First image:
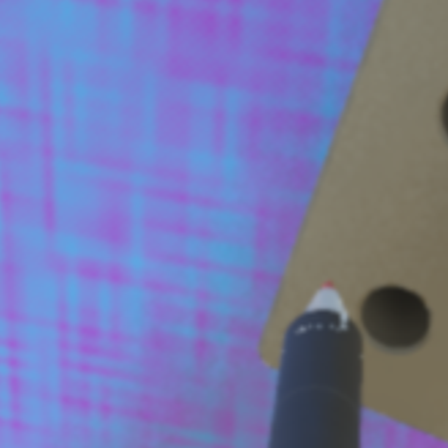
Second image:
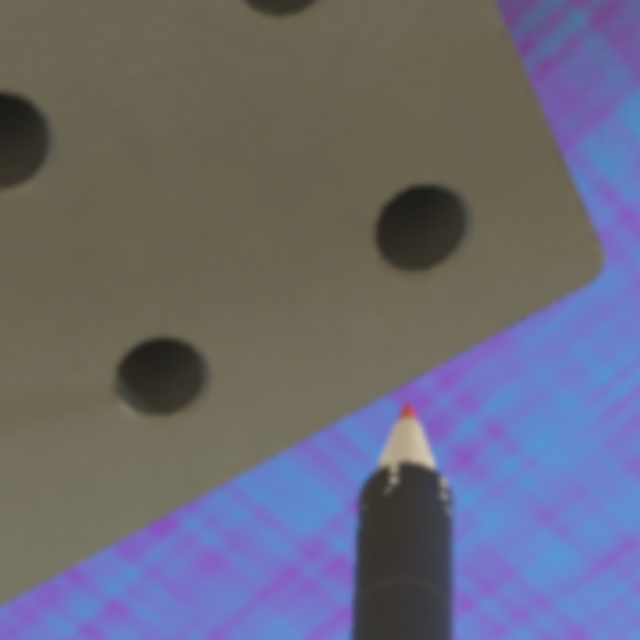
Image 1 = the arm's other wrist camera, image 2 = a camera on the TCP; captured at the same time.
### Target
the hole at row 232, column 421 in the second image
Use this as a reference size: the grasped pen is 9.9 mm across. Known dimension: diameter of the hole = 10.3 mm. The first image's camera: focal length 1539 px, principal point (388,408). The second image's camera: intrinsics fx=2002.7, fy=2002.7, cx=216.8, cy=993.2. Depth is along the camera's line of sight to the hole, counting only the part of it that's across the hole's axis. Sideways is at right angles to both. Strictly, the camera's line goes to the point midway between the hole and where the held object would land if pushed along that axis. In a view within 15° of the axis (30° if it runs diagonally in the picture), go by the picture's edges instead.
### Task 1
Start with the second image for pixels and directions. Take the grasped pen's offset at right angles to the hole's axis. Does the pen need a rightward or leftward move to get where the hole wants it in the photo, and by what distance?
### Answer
Rightward, 7.9 mm
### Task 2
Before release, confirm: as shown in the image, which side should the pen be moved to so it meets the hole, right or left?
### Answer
Right
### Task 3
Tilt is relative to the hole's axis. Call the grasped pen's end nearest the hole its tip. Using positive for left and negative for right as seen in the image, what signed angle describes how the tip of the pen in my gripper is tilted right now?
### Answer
-10°
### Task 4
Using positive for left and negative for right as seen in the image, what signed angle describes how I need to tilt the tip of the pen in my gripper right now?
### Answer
10°
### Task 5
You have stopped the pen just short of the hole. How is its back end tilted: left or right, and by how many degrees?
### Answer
Left, 10°
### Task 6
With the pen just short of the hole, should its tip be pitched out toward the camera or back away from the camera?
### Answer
Out toward the camera
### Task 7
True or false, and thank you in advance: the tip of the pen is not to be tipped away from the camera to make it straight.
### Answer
True
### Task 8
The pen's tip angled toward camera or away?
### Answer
away
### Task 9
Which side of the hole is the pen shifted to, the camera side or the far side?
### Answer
The far side, 10.8 mm.
